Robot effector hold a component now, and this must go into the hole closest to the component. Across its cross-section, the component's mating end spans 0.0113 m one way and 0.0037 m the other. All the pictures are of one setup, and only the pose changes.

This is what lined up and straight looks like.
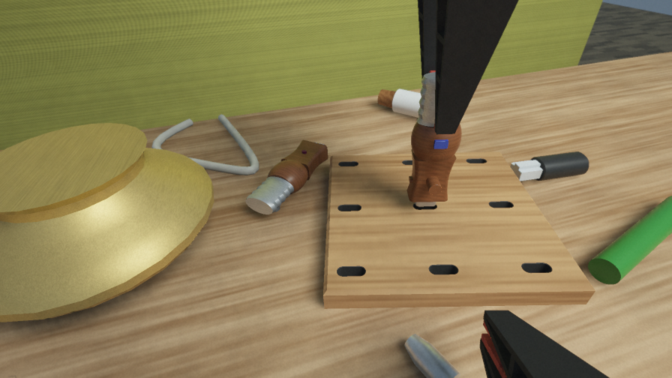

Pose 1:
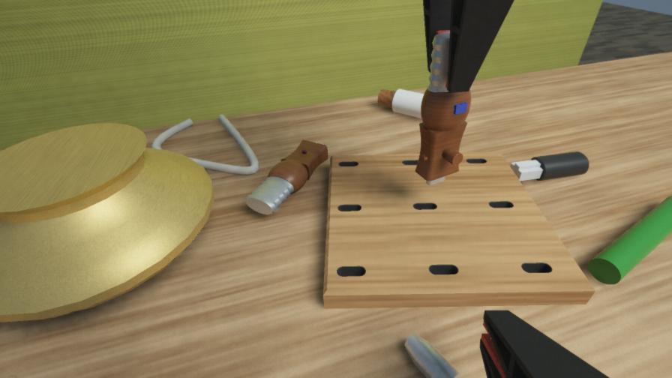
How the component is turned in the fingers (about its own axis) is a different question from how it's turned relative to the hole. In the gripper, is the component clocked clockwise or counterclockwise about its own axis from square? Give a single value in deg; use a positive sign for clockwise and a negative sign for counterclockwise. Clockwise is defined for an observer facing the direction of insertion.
-17.5
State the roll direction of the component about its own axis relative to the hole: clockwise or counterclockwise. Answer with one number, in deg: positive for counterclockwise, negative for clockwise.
25.8
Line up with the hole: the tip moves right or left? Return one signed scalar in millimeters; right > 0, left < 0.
-3.2
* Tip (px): (435,181)
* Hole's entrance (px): (425,206)
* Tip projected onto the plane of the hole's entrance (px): (431,207)

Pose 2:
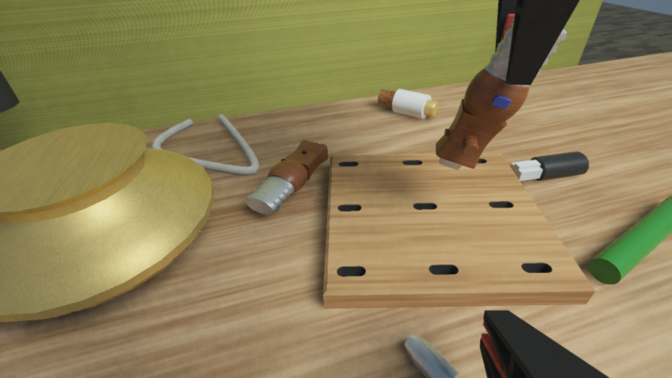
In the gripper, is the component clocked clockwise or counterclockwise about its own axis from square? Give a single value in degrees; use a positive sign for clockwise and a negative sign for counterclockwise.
-0.9
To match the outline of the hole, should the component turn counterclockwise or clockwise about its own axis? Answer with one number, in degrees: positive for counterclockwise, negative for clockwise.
10.7
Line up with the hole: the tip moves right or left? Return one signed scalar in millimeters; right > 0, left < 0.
-8.3
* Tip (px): (448,165)
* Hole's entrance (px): (425,206)
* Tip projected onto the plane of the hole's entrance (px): (440,206)

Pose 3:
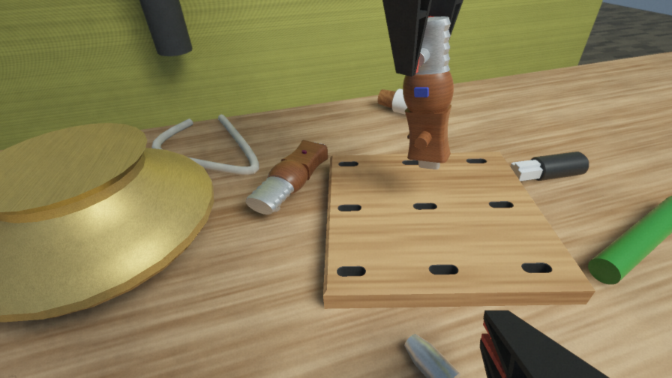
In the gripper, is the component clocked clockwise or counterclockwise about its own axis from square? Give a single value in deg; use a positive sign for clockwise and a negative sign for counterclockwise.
-10.5
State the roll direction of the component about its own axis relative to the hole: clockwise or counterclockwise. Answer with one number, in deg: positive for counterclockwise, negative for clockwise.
-28.1
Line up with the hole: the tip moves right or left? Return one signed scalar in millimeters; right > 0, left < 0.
1.1
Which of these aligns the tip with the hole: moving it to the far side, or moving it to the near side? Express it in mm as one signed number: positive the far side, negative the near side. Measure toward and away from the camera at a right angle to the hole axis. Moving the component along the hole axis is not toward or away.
-6.7
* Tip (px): (429,167)
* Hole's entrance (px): (425,206)
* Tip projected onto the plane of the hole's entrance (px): (424,198)

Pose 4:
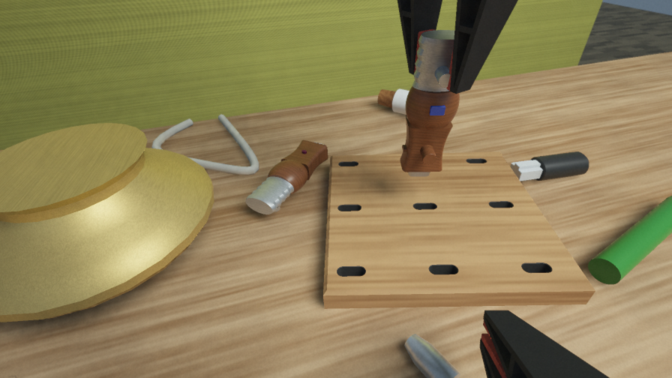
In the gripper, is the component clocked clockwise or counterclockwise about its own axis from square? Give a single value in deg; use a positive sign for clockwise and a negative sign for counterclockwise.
29.7
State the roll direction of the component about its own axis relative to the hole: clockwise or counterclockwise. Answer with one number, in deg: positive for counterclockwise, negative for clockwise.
0.8
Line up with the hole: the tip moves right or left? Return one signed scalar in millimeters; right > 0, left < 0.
5.7
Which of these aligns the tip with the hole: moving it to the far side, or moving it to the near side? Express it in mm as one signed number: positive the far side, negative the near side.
-2.9
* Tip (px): (418,174)
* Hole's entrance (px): (425,206)
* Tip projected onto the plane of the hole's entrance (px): (415,201)

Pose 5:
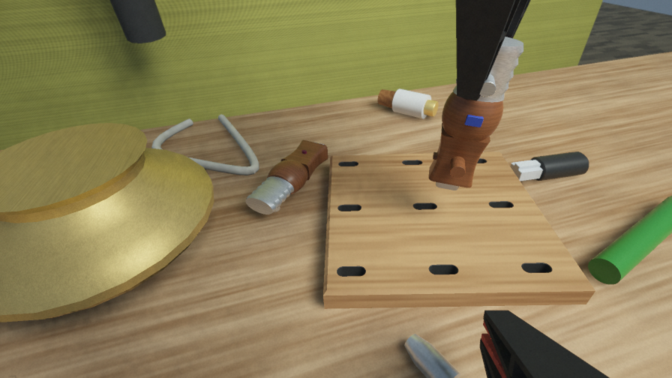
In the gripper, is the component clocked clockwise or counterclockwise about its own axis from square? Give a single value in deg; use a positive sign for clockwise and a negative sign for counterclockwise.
-20.1
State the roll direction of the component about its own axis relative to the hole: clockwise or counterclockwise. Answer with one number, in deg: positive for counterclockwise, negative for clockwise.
-13.5
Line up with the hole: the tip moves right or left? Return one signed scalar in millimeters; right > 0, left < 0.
-9.0
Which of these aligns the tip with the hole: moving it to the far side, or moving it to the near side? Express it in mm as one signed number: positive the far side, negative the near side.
5.7
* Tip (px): (446,186)
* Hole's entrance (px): (425,206)
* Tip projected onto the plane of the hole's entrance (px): (440,216)

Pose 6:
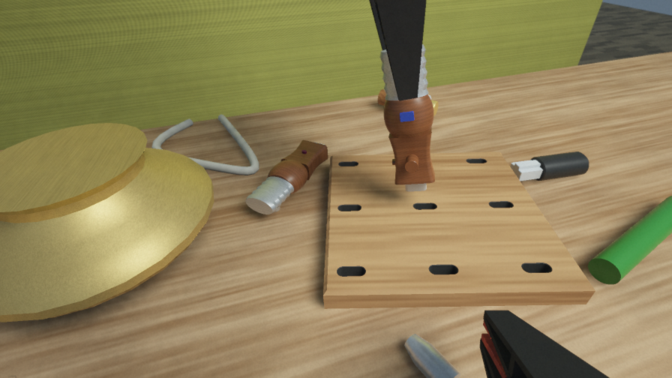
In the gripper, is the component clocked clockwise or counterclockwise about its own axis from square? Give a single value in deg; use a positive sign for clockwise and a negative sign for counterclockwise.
11.5
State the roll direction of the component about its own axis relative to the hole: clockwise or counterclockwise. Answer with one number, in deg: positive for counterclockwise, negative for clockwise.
-11.5
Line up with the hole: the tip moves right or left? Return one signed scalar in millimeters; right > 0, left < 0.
6.1
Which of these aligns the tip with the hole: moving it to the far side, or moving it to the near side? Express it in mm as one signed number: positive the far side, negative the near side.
1.8
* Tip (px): (416,189)
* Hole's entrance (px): (425,206)
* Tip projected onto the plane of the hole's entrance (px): (413,206)

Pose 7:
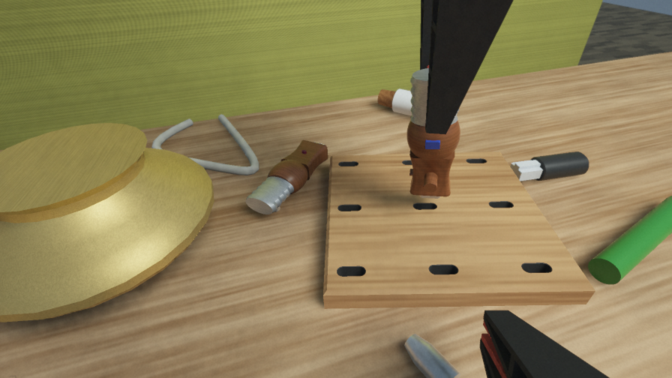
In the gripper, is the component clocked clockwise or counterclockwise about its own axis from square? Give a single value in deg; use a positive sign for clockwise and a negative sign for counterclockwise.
8.2
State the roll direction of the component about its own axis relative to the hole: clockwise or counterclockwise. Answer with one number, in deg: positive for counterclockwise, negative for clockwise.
-12.7
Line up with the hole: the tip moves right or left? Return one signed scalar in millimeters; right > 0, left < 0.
-1.6
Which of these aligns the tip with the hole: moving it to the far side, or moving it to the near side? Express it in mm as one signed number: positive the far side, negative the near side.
-0.5
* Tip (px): (429,195)
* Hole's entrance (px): (425,206)
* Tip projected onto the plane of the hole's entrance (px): (428,206)
